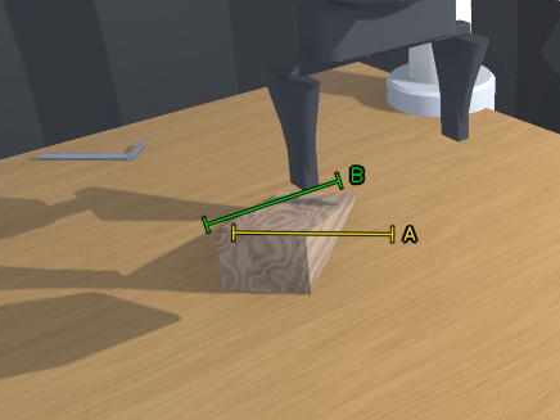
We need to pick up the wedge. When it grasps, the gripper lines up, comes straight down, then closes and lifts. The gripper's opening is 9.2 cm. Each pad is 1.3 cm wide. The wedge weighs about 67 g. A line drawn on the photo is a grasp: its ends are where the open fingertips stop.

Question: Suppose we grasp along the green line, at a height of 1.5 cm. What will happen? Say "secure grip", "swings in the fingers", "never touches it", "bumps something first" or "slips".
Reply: slips
